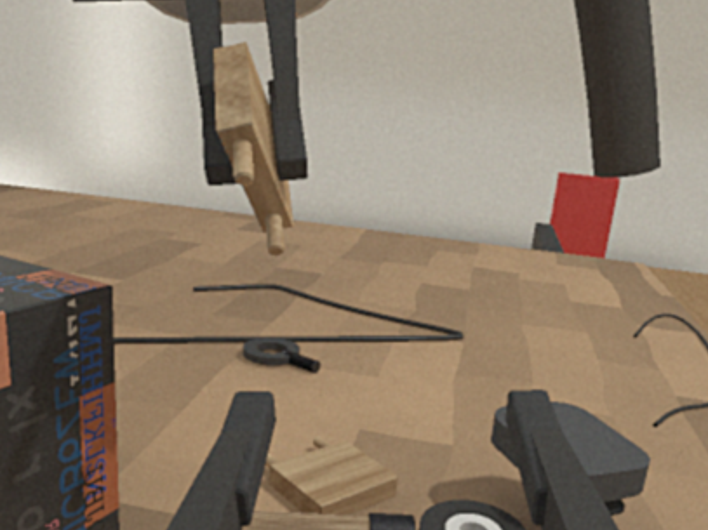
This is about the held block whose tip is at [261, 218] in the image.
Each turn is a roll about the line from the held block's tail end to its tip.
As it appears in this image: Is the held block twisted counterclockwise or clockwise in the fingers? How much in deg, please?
Counterclockwise, 12.5 degrees
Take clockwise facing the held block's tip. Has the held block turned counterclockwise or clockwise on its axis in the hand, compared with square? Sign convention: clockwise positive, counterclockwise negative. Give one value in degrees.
-12.5
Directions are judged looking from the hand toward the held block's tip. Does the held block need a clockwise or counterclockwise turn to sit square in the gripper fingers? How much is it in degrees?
Counterclockwise, 12.5 degrees
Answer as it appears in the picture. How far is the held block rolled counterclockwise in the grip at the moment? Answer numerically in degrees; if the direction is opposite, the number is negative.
12.5
